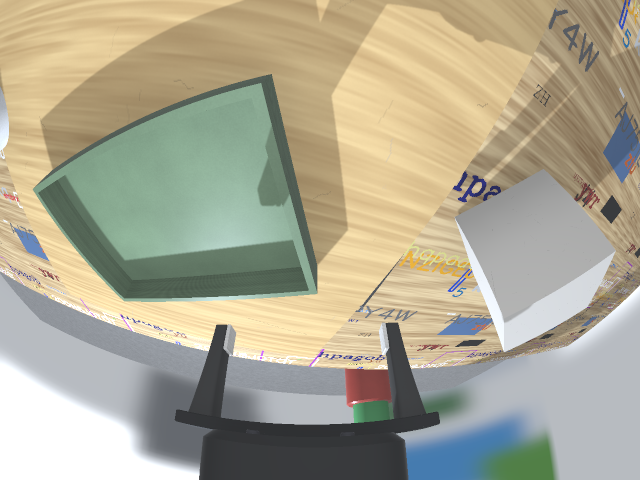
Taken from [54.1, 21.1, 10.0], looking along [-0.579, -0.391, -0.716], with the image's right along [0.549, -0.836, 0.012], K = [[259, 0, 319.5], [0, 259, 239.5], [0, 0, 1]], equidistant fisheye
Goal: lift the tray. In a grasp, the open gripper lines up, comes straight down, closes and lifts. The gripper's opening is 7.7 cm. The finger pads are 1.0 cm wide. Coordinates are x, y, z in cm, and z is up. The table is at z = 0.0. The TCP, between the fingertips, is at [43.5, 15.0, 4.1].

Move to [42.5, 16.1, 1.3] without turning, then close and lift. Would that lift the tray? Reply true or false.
false

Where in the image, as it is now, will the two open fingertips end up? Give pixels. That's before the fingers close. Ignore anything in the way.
[220, 288] and [347, 287]

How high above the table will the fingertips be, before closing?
1.3 cm
